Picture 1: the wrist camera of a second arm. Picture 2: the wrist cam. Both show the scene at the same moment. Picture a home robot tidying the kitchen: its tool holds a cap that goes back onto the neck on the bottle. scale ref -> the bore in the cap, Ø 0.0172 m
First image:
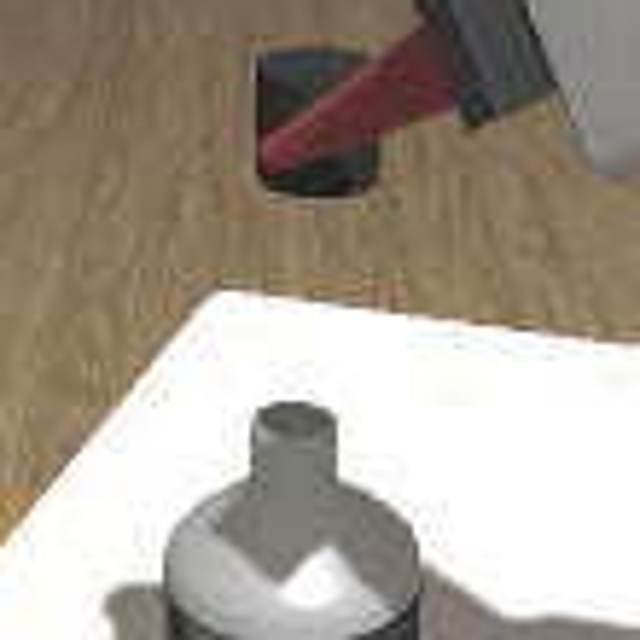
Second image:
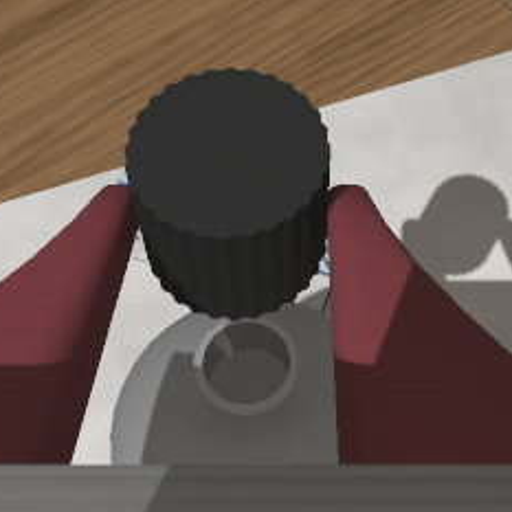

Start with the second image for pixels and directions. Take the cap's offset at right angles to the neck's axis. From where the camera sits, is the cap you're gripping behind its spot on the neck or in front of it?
In front
